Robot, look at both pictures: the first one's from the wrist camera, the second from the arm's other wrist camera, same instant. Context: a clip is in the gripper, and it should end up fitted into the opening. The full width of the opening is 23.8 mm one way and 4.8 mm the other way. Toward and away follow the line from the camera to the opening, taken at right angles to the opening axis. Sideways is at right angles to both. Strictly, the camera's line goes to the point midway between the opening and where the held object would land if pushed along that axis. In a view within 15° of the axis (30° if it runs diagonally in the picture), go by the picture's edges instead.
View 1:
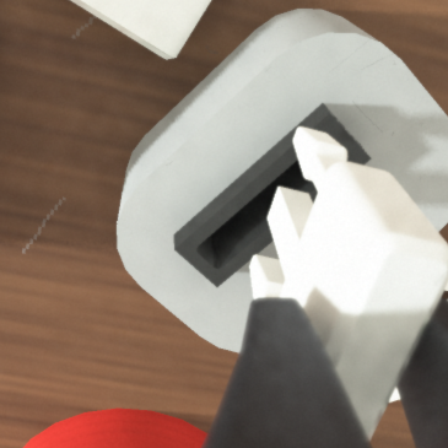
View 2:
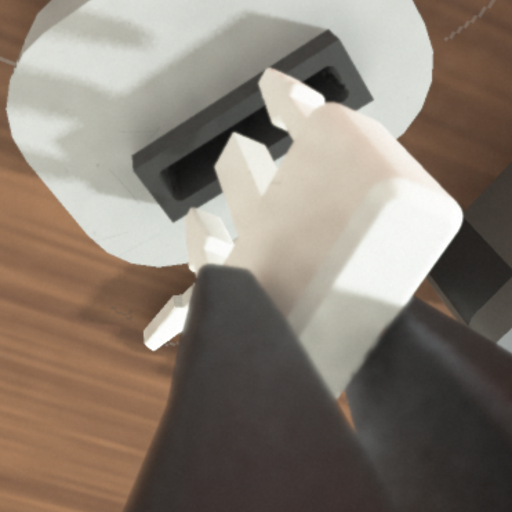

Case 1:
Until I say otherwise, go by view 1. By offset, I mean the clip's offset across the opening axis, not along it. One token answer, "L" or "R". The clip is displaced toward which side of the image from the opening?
R
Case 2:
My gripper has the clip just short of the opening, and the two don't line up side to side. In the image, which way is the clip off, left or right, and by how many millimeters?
Right, 2.1 mm
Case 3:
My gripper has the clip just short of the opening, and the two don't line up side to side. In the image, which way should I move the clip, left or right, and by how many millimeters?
Left, 2.1 mm
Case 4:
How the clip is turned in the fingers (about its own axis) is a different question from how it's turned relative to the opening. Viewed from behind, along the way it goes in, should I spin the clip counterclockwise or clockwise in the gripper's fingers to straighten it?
counterclockwise
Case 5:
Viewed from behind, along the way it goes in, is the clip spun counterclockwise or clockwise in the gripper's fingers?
clockwise
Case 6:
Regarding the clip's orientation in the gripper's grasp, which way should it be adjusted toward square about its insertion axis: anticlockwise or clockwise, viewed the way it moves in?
Anticlockwise
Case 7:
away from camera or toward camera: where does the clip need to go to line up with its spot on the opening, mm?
away from camera, 0.7 mm
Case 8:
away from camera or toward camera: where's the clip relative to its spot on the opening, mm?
toward camera, 0.7 mm
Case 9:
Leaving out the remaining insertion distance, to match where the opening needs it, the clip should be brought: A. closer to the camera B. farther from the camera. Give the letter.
B
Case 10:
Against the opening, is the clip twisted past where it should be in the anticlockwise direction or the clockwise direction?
anticlockwise
